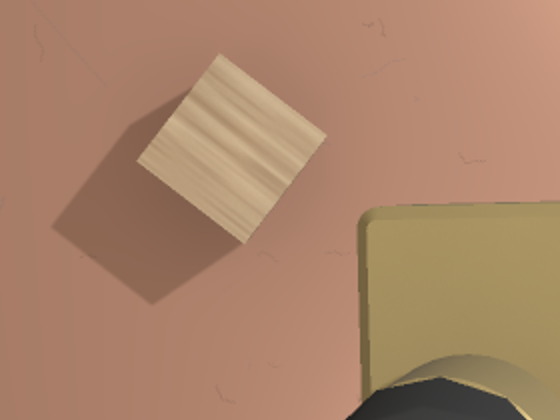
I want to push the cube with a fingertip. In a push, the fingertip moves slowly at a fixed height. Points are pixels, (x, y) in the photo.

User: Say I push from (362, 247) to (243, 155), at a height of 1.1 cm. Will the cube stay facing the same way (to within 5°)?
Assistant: Yes
